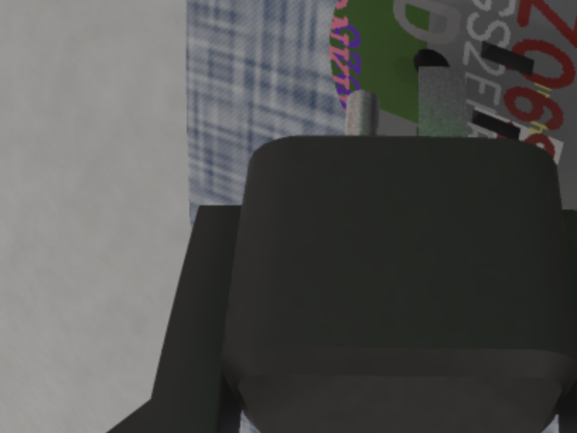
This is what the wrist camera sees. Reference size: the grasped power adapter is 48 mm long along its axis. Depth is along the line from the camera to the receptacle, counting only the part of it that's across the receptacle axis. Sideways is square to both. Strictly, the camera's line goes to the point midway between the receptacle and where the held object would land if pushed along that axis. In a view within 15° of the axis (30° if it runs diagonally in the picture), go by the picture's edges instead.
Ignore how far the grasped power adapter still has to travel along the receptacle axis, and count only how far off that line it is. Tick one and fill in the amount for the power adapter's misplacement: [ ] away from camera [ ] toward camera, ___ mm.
Away from camera, 6.7 mm
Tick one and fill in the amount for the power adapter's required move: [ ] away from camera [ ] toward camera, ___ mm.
Toward camera, 6.7 mm
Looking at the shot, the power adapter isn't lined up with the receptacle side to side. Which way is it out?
Left
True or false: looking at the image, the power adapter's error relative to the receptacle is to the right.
False
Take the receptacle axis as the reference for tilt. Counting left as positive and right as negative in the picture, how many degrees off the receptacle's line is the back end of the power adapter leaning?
-27.8°
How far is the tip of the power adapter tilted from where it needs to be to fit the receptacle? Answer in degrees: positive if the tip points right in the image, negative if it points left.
-27.8°
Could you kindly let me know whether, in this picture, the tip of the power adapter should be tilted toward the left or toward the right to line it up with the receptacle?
The tip should be tilted toward the right.
